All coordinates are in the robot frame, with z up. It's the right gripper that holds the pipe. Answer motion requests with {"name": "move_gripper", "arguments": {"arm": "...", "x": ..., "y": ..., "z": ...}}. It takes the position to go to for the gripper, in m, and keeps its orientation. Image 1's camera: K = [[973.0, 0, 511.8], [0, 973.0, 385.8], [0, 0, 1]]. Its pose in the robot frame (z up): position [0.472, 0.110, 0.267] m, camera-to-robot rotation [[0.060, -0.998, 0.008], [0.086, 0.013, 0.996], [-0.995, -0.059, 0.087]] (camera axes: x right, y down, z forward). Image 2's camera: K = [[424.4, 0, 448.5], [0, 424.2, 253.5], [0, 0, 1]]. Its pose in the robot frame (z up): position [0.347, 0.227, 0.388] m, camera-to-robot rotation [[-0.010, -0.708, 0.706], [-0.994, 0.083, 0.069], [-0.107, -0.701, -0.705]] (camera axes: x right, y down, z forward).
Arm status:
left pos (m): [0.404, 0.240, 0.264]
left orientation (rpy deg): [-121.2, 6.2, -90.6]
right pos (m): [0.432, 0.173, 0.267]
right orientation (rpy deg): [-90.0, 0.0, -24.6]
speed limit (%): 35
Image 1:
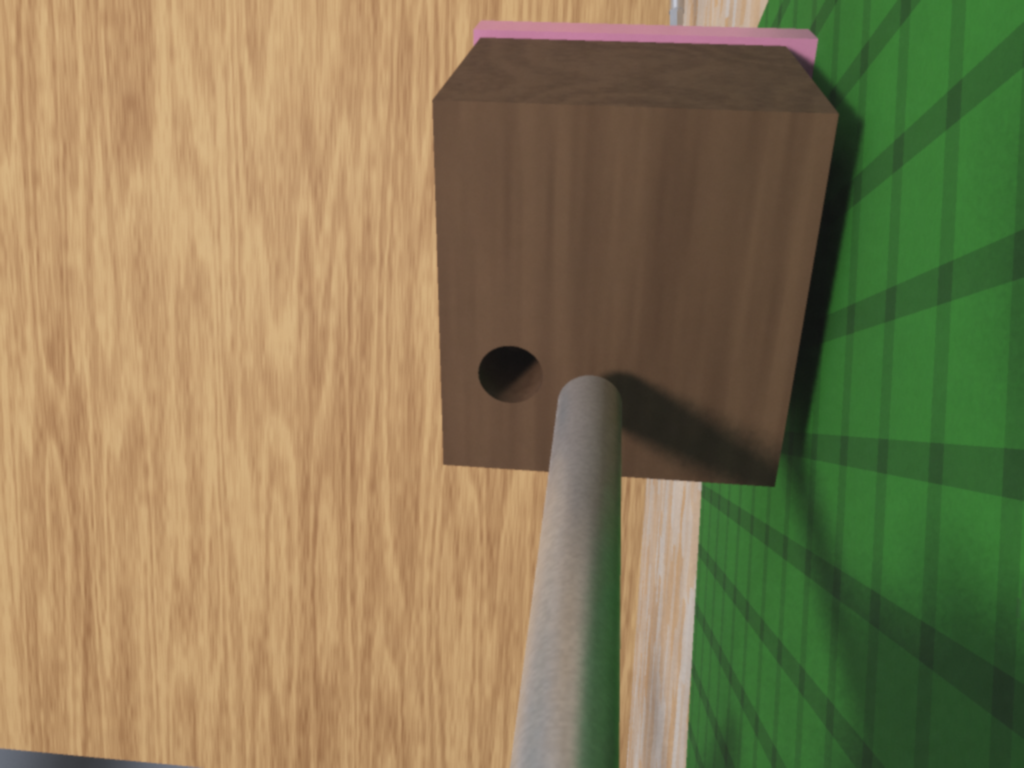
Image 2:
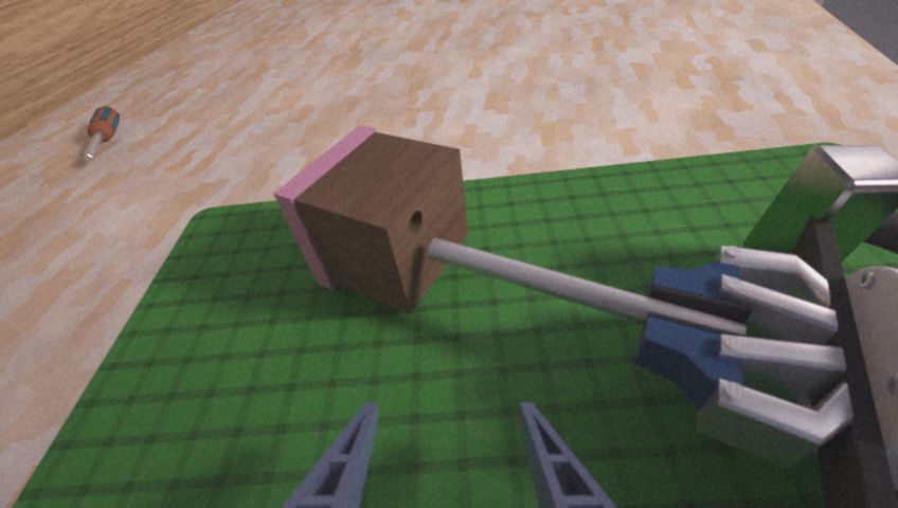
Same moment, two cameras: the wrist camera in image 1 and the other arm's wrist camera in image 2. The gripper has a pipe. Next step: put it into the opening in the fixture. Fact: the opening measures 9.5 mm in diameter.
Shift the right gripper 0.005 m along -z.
{"name": "move_gripper", "arguments": {"arm": "right", "x": 0.432, "y": 0.173, "z": 0.262}}
